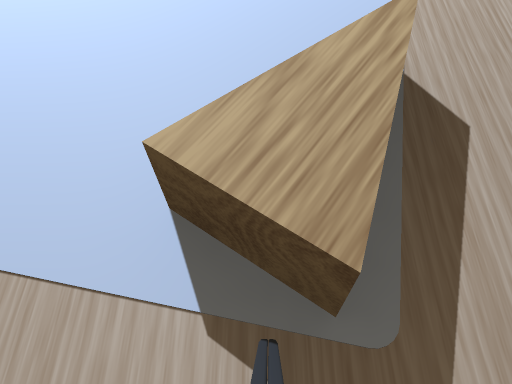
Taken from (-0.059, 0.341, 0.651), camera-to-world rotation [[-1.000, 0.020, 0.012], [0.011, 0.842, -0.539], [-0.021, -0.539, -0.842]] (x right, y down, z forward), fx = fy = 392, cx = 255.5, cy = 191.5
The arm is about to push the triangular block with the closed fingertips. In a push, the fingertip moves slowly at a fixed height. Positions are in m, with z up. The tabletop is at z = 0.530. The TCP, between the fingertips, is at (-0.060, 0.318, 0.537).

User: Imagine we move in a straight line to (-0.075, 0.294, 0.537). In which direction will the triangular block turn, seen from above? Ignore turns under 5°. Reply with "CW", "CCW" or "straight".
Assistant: CCW
